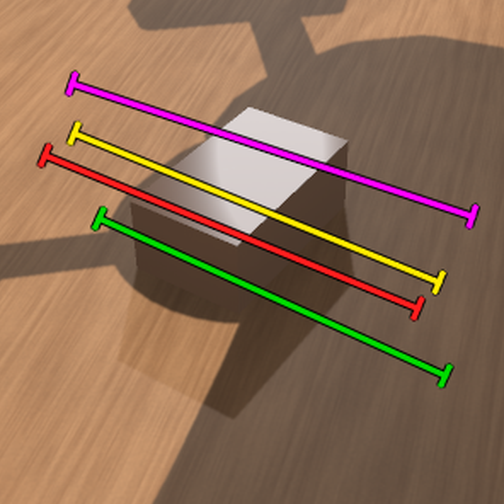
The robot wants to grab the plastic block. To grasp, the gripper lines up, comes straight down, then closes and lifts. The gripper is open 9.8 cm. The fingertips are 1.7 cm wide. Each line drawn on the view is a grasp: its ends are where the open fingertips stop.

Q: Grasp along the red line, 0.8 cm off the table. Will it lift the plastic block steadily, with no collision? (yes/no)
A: yes
